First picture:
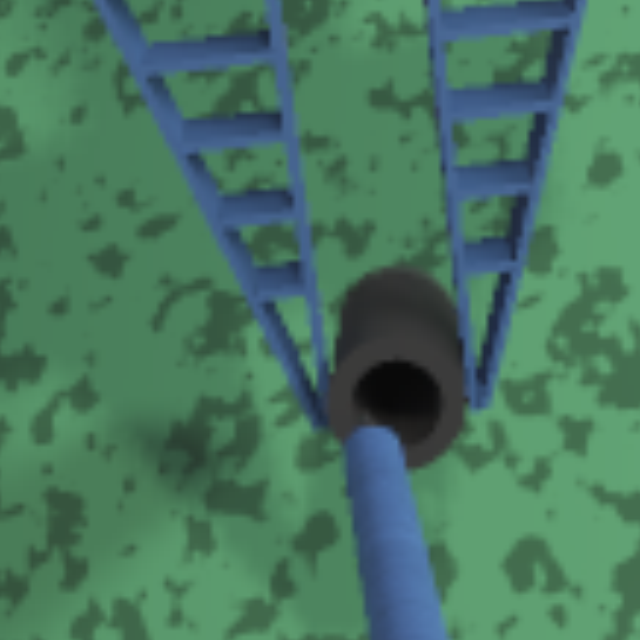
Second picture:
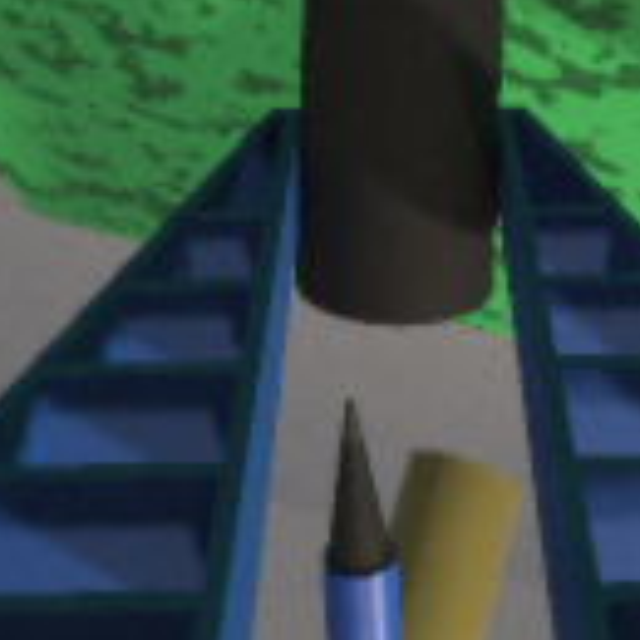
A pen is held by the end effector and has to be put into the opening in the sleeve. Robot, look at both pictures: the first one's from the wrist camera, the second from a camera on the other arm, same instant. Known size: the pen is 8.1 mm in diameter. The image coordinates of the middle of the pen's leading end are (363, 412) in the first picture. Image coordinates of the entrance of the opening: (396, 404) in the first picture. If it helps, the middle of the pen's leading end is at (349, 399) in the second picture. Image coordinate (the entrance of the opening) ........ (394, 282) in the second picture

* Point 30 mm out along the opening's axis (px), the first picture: (395, 468)
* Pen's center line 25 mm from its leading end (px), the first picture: (375, 473)
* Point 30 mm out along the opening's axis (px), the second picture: (386, 548)
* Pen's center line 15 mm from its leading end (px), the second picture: (357, 531)
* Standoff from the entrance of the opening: 11.8 mm
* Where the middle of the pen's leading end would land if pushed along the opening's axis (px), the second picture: (352, 292)
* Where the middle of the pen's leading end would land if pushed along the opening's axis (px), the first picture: (365, 390)
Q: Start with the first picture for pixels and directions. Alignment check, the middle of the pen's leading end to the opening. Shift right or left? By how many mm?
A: 4.8 mm right
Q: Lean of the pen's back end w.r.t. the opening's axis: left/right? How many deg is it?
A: 5 degrees right
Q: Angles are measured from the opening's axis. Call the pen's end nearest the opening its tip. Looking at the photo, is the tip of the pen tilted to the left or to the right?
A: To the left.
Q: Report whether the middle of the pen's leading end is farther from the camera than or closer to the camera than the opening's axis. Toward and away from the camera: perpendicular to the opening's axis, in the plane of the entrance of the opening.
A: Closer
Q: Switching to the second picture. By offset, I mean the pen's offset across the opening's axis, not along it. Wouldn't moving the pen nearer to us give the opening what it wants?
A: No
